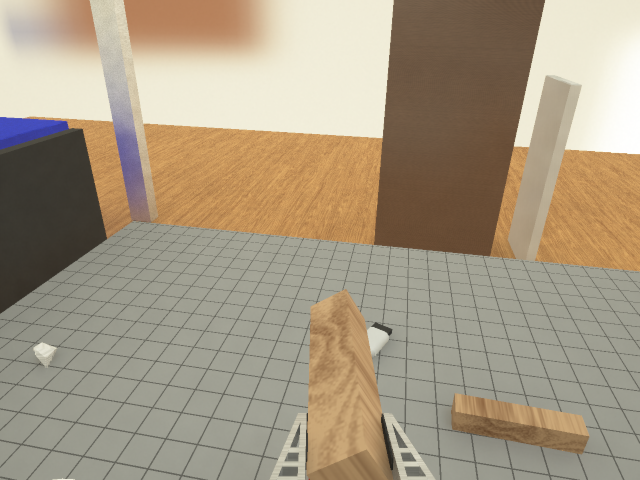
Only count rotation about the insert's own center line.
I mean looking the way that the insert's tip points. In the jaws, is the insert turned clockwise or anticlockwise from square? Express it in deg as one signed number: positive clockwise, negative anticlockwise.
-31

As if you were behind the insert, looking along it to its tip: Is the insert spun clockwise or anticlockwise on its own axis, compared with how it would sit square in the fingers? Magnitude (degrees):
31° anticlockwise

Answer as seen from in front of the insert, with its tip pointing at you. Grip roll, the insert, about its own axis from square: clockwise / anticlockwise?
clockwise

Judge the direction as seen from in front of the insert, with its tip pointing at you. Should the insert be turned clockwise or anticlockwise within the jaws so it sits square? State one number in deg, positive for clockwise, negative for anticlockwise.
-31
